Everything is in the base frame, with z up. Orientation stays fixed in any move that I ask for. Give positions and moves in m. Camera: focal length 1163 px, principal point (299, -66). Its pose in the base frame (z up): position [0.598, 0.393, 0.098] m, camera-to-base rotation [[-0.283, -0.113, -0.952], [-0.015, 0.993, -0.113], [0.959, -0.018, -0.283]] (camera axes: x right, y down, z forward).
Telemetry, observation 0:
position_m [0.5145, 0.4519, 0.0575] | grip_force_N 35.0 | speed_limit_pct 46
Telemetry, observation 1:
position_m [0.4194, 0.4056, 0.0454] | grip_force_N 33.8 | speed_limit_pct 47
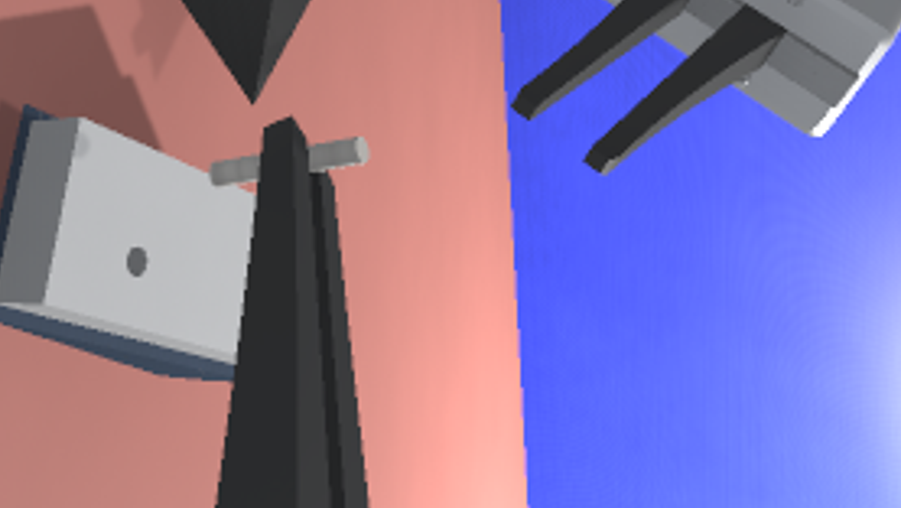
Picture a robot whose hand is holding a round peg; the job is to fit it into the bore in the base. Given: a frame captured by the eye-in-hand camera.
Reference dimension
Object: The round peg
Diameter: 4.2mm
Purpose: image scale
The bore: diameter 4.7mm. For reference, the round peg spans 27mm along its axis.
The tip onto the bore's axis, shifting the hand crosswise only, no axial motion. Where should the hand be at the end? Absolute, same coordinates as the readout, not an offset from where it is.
[0.4224, 0.4187, 0.0459]

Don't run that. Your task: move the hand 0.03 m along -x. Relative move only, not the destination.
[-0.0300, 0.0000, 0.0000]

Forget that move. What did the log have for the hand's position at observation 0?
[0.5145, 0.4519, 0.0575]
